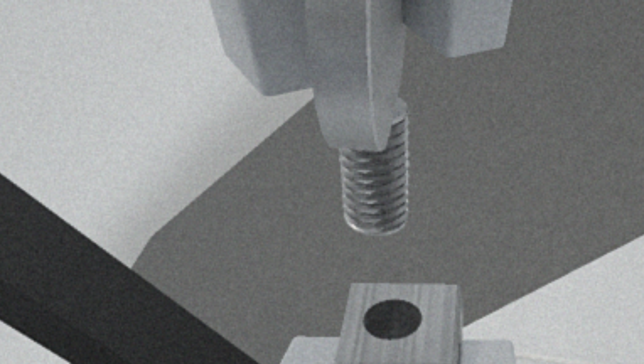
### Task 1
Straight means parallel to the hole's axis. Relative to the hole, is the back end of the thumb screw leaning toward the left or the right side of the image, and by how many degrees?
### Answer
Toward the right side, 5 degrees

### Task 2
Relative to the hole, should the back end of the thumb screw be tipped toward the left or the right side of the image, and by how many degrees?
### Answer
Toward the left side, 5 degrees

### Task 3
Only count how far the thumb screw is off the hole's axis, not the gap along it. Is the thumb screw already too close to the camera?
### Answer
No
